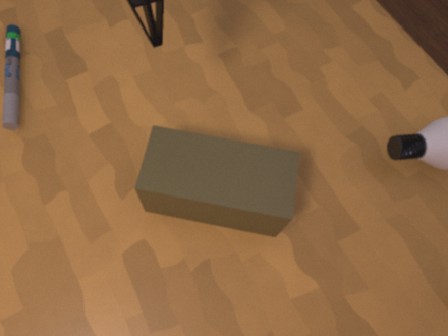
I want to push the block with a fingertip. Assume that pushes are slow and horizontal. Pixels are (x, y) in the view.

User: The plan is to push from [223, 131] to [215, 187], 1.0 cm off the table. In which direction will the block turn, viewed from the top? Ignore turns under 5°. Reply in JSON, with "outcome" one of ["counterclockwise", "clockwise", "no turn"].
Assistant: {"outcome": "no turn"}
